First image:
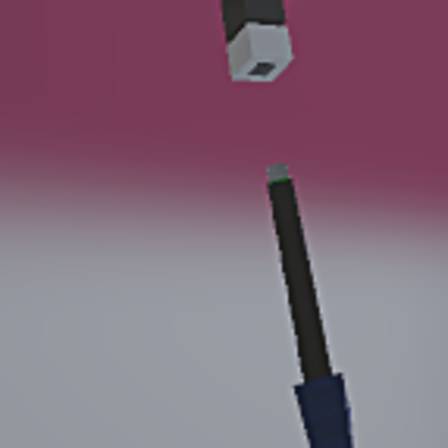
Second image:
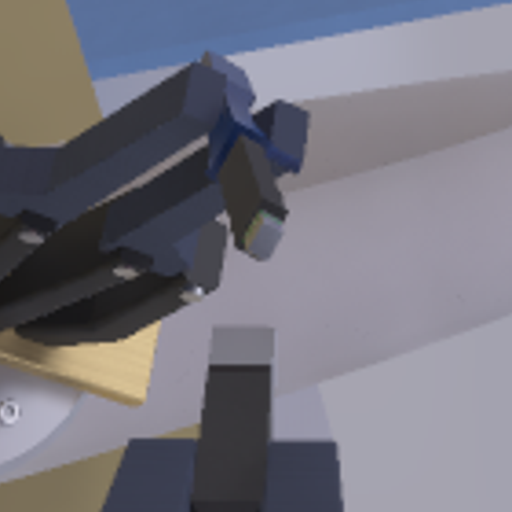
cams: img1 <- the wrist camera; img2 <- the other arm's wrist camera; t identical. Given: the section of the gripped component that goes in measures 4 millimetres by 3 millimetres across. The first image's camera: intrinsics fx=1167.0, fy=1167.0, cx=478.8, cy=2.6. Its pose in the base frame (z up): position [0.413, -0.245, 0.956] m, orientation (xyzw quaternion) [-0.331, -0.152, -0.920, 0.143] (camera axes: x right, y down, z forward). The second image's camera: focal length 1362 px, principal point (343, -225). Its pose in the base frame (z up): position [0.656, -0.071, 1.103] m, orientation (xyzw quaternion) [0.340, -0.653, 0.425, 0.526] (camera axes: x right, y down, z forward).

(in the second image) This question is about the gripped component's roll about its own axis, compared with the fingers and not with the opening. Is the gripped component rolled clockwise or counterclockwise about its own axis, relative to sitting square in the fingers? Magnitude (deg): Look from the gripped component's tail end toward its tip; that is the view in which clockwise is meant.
Hard to tell from this view: probably between 4.0 deg clockwise and 24.0 deg counterclockwise. A closer look or another angle would help.
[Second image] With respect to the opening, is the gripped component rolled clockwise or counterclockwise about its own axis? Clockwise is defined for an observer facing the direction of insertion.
counterclockwise
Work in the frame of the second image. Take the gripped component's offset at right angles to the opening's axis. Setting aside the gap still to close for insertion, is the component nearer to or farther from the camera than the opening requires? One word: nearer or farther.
nearer
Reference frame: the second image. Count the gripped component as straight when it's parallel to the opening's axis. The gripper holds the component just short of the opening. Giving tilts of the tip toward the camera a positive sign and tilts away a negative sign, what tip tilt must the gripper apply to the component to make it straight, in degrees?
-20.0°
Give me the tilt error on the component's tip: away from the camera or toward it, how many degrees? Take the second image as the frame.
Toward the camera, 20.0°
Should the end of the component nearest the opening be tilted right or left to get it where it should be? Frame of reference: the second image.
left
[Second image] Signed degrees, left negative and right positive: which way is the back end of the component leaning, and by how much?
-7.1°
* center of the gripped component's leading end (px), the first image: (278, 172)
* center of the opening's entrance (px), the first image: (262, 69)
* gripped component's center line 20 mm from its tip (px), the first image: (299, 279)
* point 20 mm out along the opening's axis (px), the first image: (281, 190)
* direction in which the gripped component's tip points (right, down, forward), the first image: [-0.27, -0.63, 0.73]
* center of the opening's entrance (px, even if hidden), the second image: (244, 356)
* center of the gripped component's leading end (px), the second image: (265, 241)
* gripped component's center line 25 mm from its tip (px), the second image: (247, 184)
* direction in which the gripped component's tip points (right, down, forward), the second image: [0.16, -0.02, -0.99]
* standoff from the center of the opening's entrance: 15.9 mm
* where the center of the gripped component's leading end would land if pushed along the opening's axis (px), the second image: (257, 335)
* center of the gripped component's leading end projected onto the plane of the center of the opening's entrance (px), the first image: (263, 77)
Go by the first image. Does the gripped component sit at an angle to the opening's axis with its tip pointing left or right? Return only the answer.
left
